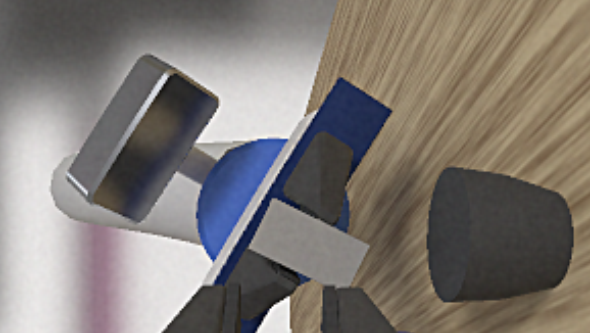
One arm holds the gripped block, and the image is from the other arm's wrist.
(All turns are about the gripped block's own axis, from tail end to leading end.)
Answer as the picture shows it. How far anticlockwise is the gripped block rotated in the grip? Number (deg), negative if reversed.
+5
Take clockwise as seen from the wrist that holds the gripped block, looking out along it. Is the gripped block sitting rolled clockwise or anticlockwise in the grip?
clockwise
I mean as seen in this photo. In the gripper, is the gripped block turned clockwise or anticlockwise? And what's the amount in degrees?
anticlockwise, 5°
